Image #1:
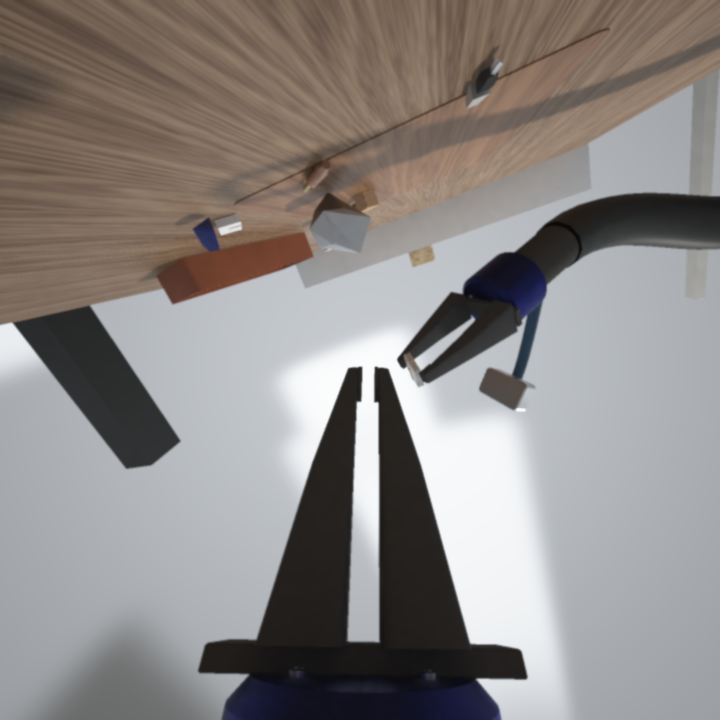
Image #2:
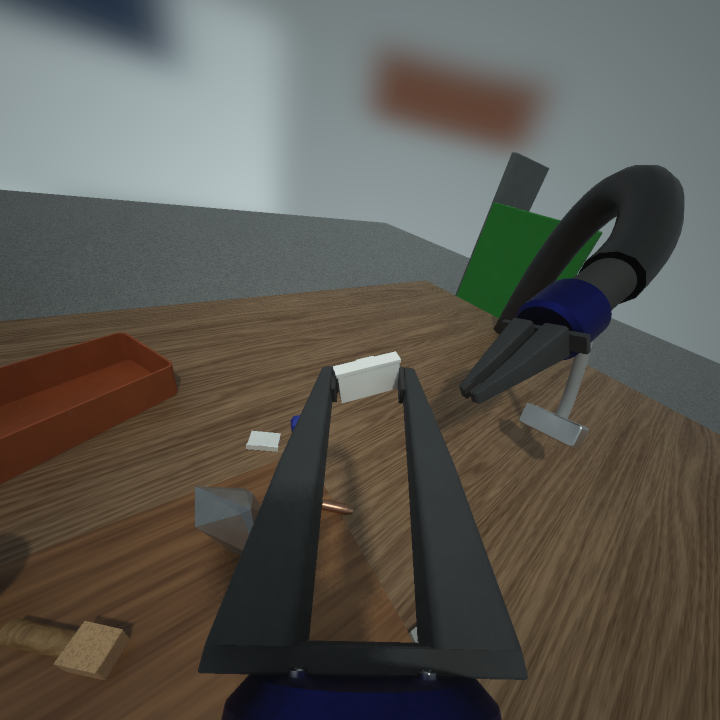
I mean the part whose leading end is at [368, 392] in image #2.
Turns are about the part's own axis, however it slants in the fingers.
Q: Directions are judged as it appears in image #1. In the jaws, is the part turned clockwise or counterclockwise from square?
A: Clockwise

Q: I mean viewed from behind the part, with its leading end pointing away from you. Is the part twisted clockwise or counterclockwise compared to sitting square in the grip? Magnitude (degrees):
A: Counterclockwise, 19 degrees
